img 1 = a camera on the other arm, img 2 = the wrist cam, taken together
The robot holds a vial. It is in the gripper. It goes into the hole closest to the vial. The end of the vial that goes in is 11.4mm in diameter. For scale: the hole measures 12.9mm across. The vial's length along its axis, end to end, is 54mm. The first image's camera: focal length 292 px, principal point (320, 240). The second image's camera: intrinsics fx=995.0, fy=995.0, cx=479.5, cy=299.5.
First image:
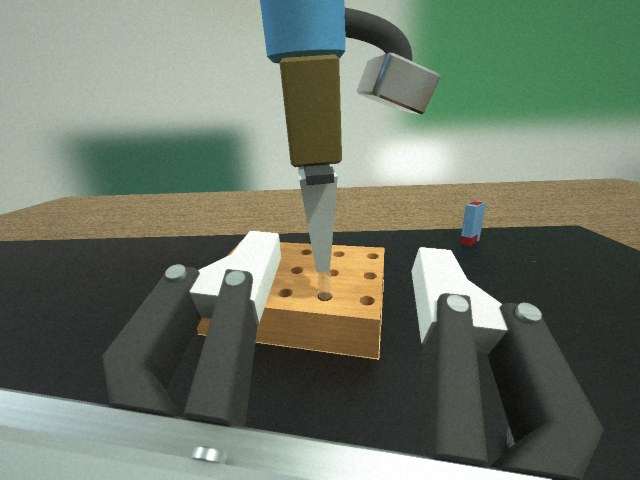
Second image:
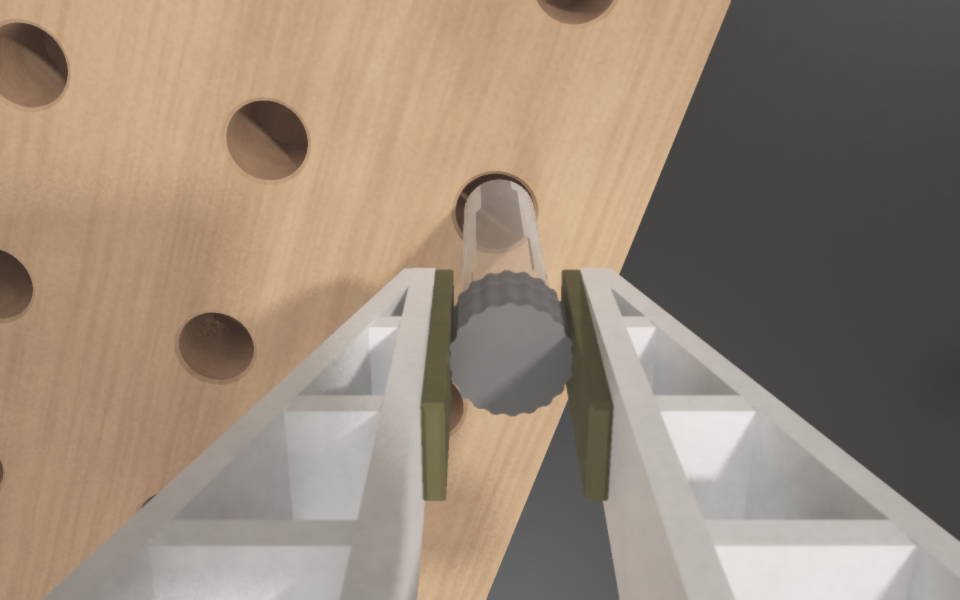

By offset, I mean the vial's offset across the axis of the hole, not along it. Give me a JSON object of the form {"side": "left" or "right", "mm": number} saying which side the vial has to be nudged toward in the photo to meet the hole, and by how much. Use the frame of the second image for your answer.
{"side": "left", "mm": 0.7}
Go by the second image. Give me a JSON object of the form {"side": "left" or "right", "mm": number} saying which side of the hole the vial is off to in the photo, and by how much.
{"side": "right", "mm": 0.7}
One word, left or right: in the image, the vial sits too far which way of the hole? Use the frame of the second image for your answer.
right
